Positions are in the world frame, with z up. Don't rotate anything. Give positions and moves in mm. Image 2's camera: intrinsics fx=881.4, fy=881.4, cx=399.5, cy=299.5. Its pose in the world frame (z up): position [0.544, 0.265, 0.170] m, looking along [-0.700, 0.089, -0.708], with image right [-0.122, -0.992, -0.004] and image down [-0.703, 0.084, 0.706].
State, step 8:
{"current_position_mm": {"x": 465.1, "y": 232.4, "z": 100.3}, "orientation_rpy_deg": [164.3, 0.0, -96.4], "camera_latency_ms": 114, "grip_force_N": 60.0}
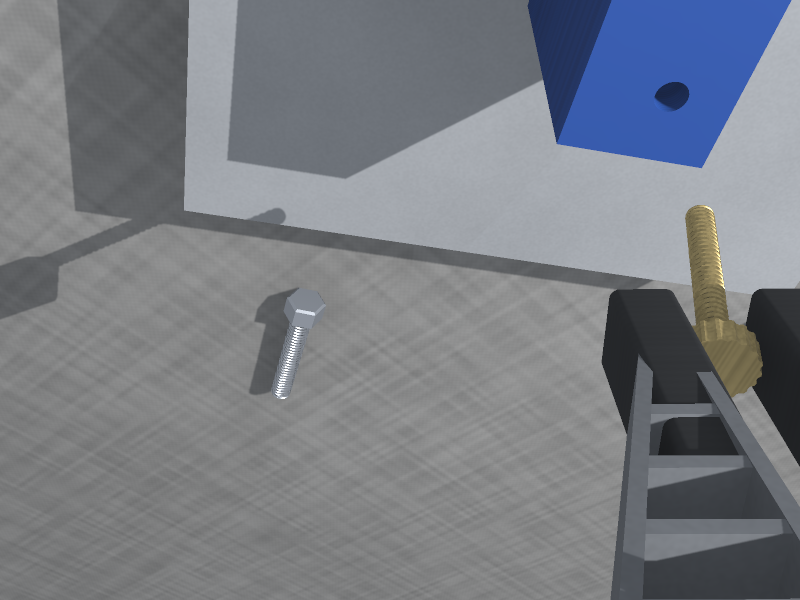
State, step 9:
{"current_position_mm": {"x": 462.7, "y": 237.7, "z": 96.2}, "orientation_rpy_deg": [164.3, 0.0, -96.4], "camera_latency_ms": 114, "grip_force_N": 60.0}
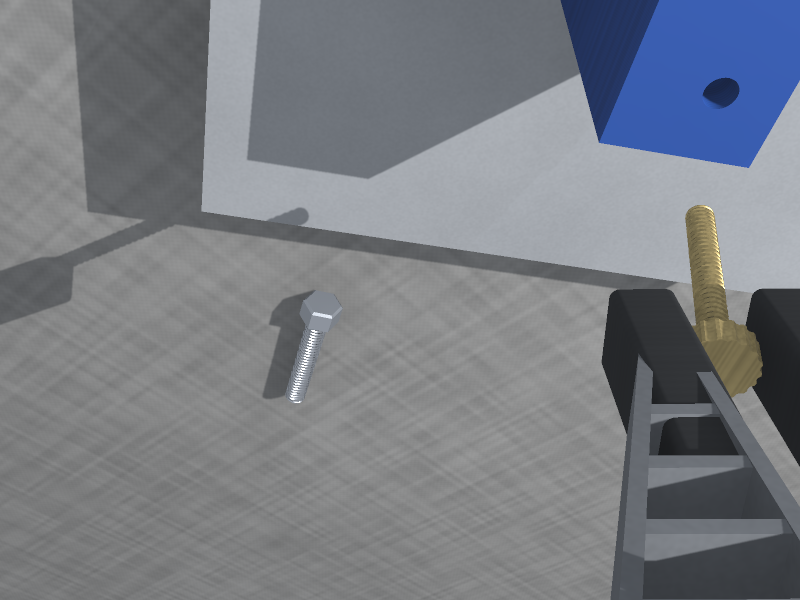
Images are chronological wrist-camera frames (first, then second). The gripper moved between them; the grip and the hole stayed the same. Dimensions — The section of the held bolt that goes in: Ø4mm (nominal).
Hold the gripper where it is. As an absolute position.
{"x": 462.7, "y": 237.7, "z": 96.2}

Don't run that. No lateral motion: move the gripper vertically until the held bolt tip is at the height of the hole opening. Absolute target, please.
{"x": 462.7, "y": 237.7, "z": 91.7}
